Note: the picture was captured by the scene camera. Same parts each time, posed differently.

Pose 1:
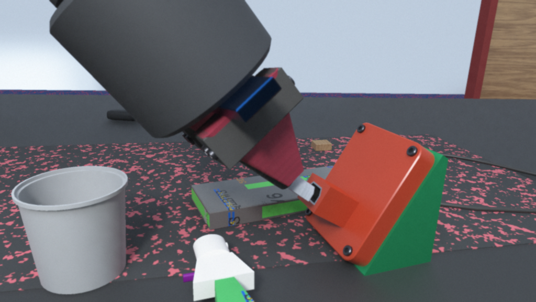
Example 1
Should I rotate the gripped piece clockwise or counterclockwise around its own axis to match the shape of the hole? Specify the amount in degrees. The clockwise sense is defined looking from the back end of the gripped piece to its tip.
Clockwise, 8°

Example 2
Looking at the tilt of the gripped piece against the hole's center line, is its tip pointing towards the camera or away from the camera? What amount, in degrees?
Away, 5°

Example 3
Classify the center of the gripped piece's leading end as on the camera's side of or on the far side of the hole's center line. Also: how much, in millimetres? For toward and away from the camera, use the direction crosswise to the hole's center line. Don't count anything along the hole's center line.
Camera's side, 12.0 mm

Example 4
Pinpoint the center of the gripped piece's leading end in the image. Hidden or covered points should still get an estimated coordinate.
(306, 191)

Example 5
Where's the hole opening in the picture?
(313, 192)

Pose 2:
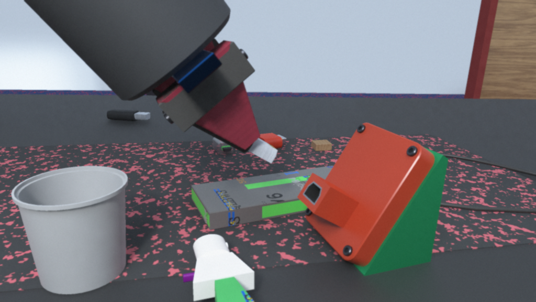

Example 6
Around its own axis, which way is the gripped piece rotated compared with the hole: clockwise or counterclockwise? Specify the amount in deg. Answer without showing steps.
0°

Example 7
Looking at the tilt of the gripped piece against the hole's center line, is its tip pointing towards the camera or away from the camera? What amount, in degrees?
0°

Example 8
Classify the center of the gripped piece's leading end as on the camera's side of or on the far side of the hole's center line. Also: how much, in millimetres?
Far side, 13.8 mm

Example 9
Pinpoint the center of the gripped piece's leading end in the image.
(271, 154)

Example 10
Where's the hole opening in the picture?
(313, 192)
